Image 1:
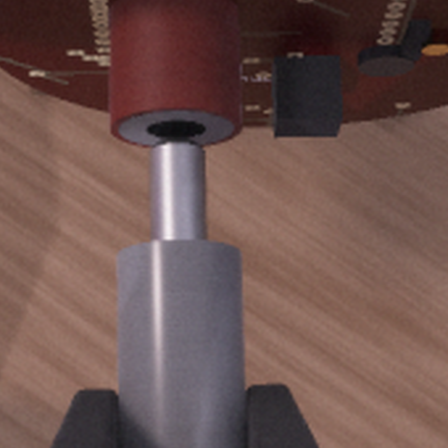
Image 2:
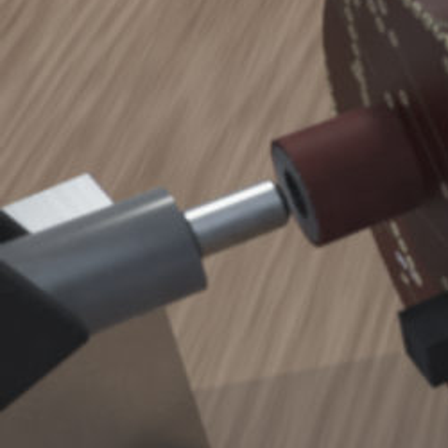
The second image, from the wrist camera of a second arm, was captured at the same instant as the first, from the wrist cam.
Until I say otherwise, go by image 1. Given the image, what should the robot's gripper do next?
It's lined up and straight, so slide it straight in.
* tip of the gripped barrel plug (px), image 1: [176, 144]
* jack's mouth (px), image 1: [176, 129]
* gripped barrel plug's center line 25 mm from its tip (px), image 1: [182, 401]
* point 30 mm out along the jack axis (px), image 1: [183, 439]
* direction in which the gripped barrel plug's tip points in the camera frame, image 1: [-0.04, -0.97, 0.24]
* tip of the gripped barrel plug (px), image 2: [283, 200]
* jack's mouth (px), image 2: [295, 194]
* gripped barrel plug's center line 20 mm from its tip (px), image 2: [97, 271]
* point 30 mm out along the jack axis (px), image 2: [11, 302]
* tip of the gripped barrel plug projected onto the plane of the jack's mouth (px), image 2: [296, 195]
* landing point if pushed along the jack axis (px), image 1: [176, 129]
